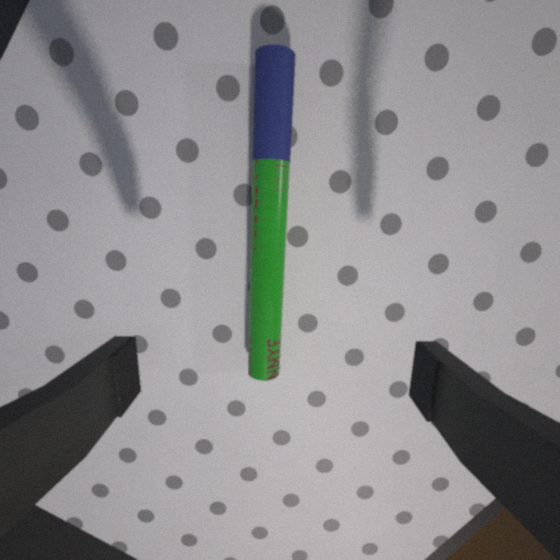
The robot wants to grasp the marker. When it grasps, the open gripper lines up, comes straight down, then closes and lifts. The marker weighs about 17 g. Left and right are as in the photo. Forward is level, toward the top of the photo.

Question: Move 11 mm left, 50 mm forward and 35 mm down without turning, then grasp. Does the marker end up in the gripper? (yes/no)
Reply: no

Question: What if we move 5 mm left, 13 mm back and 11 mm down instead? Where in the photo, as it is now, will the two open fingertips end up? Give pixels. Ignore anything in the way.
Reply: (142, 381) and (383, 384)
